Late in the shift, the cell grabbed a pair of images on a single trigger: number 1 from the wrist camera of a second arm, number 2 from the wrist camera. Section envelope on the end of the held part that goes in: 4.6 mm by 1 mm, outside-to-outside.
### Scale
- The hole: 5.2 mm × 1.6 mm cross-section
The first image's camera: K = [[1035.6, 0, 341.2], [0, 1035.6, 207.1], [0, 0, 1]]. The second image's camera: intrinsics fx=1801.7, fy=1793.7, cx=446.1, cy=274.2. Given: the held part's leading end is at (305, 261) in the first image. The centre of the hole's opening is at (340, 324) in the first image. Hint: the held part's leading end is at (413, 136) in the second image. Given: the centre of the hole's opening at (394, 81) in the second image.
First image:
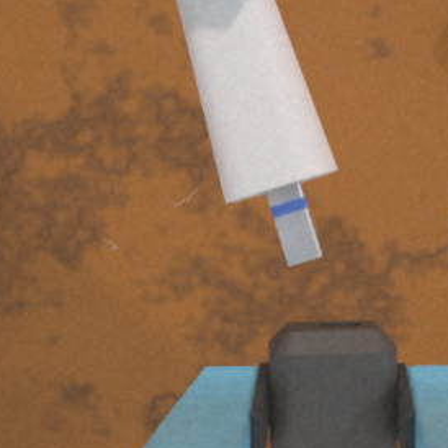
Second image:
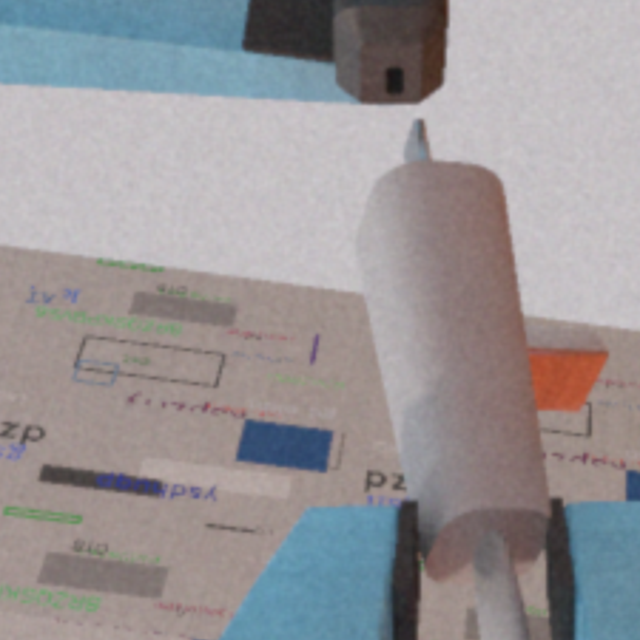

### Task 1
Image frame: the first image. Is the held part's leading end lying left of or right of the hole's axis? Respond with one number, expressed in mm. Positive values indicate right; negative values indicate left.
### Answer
-4.1
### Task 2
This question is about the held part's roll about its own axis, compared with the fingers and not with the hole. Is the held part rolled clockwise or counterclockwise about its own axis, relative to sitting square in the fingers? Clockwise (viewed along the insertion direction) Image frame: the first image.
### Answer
clockwise
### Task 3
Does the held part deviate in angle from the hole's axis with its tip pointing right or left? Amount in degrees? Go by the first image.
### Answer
right, 16 deg
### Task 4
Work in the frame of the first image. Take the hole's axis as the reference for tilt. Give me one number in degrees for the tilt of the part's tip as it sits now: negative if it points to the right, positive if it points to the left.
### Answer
-16°
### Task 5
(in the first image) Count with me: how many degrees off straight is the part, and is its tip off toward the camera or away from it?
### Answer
6 degrees, toward the camera.
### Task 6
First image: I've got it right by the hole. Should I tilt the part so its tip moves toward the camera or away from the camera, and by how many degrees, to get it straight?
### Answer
Tip away from the camera, 6°
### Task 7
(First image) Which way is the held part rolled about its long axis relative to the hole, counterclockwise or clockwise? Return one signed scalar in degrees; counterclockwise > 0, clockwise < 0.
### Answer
-14
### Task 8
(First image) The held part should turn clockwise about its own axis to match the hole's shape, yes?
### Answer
no
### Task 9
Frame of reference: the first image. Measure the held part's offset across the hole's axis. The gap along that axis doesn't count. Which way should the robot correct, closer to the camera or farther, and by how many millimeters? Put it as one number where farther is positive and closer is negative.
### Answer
-1.3 mm
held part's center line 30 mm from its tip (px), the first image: (233, 25)
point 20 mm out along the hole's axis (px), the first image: (338, 160)
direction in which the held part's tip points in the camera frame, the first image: [0.29, 0.96, 0.00]
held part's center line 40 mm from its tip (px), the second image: (487, 540)
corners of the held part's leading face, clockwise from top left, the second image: (414, 116), (425, 117), (413, 155), (401, 154)
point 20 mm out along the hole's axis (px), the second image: (394, 288)
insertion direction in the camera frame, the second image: [-0.01, -0.92, 0.40]
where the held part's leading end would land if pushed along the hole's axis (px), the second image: (413, 58)
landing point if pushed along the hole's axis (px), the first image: (306, 323)
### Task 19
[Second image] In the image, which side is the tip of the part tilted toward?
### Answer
Left
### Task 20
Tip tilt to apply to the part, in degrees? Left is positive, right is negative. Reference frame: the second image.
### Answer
-7°
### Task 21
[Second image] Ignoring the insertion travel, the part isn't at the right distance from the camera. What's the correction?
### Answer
Move it farther from the camera.
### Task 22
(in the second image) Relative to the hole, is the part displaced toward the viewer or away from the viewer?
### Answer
Toward the viewer
